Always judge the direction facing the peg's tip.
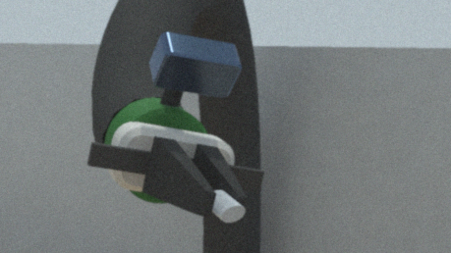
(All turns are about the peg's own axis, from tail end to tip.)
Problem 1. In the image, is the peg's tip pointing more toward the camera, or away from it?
toward
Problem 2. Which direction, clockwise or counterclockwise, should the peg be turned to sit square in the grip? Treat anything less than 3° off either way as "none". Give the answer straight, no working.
clockwise
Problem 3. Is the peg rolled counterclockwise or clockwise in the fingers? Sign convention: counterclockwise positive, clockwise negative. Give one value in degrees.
30
